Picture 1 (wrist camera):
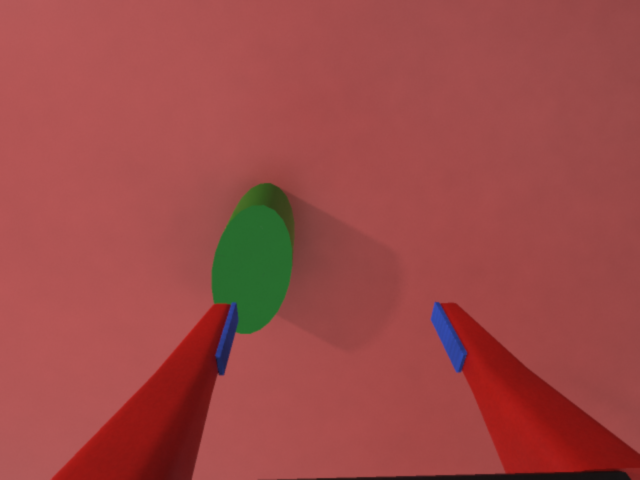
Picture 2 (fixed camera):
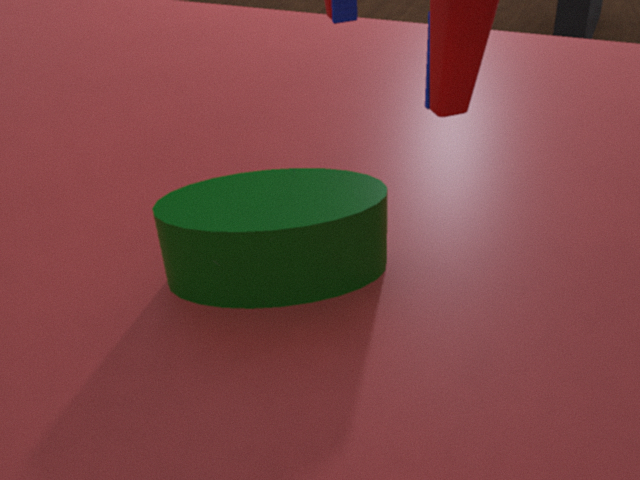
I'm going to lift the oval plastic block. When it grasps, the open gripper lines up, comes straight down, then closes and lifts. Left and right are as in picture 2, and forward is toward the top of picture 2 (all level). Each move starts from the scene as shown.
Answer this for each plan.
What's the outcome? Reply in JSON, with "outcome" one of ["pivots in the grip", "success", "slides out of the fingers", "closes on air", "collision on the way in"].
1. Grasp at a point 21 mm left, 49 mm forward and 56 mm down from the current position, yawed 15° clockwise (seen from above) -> {"outcome": "closes on air"}
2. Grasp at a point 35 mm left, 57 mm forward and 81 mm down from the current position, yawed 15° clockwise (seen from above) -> {"outcome": "collision on the way in"}
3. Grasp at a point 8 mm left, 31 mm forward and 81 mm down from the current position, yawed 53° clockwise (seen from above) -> {"outcome": "slides out of the fingers"}
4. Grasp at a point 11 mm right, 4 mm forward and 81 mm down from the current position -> {"outcome": "collision on the way in"}
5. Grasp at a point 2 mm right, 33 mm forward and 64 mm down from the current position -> {"outcome": "slides out of the fingers"}
